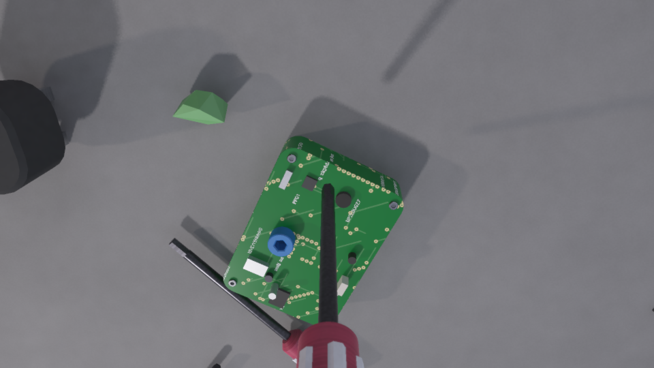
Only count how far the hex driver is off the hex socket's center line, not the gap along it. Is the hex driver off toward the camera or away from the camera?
toward the camera
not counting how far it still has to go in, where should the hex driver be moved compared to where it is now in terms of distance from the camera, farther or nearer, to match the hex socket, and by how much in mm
farther, 39 mm
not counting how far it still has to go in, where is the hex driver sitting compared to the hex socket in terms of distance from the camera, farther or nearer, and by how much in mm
nearer, 39 mm
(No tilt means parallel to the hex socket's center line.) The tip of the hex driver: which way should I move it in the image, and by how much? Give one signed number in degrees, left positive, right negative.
-3.6°
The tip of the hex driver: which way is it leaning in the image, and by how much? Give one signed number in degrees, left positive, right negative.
3.6°
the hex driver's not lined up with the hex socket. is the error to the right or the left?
to the right
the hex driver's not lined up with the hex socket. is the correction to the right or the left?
to the left
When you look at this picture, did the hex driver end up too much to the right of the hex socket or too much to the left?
right
